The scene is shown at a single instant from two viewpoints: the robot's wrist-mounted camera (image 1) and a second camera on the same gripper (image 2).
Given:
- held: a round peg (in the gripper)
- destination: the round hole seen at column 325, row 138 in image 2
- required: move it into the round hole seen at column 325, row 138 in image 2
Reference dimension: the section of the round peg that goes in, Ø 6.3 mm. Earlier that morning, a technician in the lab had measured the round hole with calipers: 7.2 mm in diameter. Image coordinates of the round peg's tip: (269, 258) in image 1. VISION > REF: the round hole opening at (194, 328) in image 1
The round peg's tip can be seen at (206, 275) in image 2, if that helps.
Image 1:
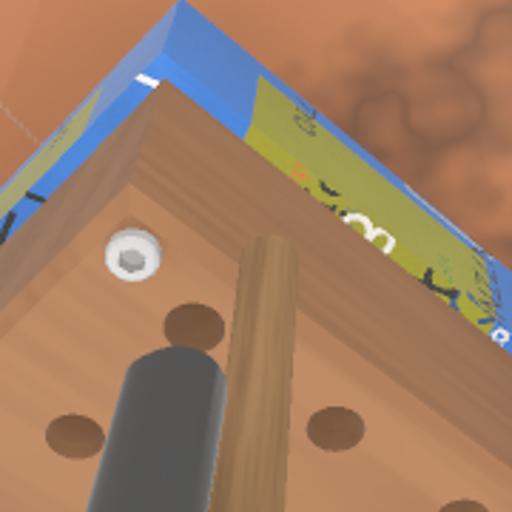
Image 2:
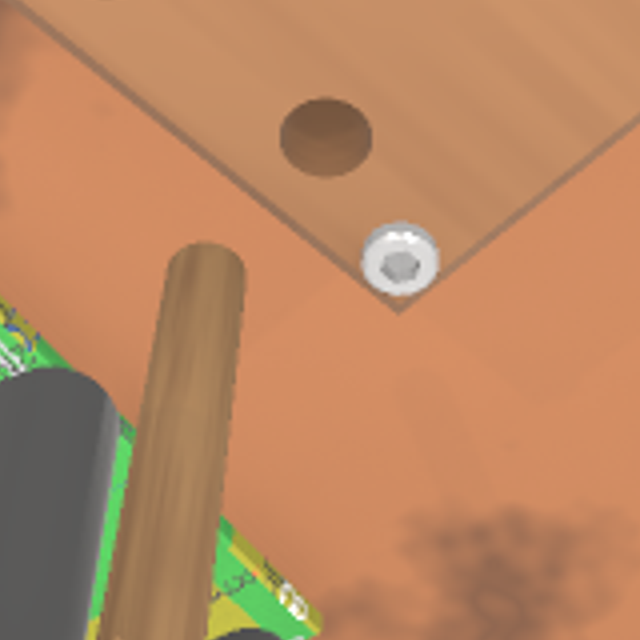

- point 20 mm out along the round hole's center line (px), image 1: (170, 454)
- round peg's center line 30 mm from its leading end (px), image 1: (250, 469)
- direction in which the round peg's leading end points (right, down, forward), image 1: [-0.02, -0.47, 0.88]
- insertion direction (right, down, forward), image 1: [-0.02, -0.43, 0.90]
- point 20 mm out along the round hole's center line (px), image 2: (320, 301)
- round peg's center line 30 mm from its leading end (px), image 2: (163, 557)
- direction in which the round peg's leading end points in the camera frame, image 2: [0.02, -0.42, 0.91]
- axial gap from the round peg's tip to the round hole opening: 2 mm
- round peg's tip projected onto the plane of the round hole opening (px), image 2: (209, 256)
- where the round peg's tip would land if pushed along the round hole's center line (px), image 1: (271, 245)
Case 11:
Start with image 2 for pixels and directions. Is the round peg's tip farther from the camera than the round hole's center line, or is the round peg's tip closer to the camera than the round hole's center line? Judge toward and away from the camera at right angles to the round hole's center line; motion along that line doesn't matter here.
farther
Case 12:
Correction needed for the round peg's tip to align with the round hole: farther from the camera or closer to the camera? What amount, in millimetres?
closer, 12 mm
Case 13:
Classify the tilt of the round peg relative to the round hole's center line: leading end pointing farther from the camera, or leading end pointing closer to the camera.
farther
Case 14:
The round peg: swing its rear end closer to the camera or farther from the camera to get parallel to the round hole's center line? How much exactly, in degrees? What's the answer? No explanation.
farther, 2 degrees
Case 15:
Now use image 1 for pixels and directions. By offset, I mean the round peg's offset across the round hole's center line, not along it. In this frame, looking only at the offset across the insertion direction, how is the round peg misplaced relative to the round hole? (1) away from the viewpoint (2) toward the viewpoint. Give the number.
2
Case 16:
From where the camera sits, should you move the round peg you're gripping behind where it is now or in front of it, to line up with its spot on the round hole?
Behind
